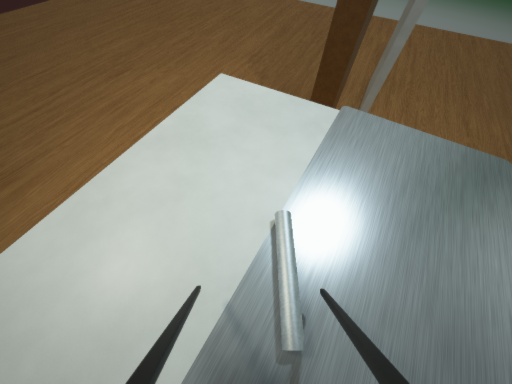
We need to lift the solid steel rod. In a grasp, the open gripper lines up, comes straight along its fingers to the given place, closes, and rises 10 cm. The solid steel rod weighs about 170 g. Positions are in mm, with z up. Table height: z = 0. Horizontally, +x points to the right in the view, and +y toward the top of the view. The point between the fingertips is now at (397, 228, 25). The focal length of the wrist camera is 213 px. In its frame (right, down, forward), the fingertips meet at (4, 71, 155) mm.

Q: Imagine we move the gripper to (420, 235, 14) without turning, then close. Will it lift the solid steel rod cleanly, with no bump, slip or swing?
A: No.

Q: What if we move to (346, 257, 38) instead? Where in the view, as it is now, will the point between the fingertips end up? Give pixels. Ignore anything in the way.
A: (192, 243)
